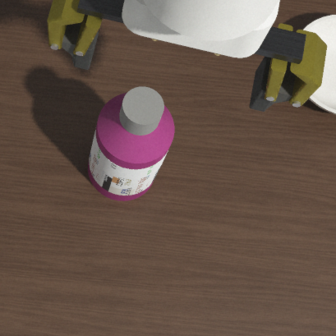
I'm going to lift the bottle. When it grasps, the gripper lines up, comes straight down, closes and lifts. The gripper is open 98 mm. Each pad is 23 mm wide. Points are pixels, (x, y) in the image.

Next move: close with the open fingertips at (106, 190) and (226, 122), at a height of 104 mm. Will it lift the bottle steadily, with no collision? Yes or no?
No
